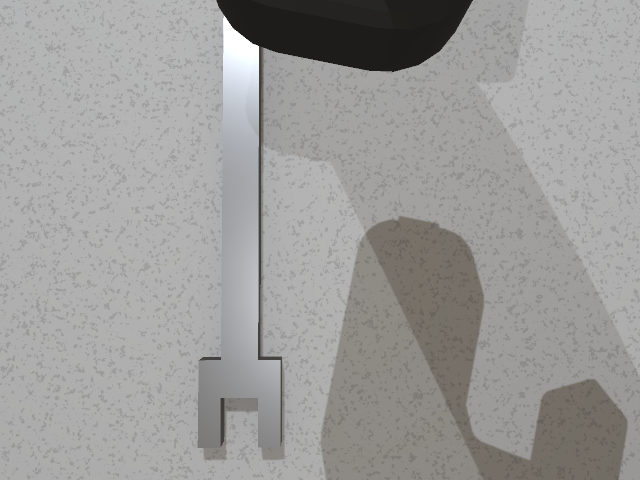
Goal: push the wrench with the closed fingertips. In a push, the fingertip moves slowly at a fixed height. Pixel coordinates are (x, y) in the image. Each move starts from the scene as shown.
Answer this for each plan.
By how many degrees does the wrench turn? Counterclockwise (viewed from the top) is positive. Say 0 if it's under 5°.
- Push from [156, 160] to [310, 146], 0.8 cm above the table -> -26
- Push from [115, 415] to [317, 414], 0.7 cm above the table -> 27
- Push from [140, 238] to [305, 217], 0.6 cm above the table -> -21
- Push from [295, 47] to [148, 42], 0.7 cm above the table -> 24
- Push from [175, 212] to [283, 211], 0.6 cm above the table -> -21
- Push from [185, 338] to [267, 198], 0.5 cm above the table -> 0
